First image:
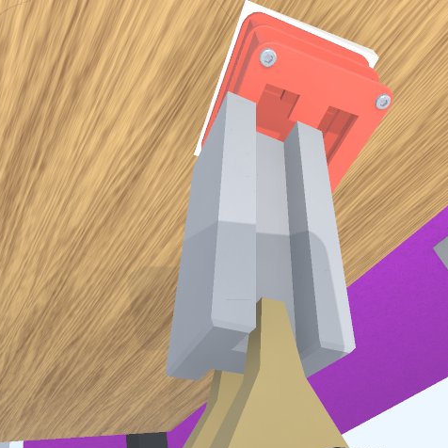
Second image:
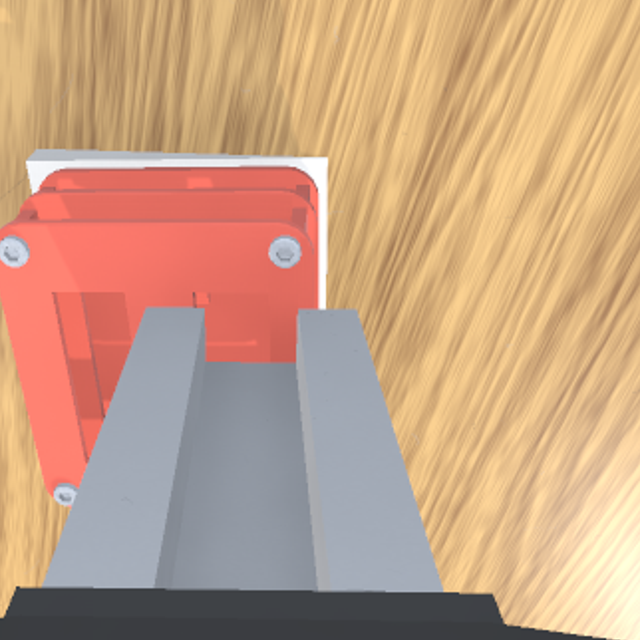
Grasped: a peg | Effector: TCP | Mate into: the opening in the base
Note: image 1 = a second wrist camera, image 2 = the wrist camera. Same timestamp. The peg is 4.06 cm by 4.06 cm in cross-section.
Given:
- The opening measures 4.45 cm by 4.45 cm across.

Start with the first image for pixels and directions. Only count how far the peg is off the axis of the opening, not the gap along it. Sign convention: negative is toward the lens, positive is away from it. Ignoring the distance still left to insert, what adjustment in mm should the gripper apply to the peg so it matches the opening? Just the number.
10
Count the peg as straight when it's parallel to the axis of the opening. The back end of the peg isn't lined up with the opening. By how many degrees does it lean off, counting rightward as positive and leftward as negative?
-9°
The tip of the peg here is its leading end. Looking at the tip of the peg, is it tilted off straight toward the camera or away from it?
Toward
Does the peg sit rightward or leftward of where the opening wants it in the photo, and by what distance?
Leftward, 16 mm
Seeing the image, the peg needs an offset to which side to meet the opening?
The right
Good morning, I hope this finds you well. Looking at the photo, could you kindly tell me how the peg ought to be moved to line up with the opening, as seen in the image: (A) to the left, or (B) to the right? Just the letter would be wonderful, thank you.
B
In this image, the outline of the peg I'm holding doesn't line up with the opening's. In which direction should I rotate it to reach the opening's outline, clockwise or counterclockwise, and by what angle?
Counterclockwise, 2°.
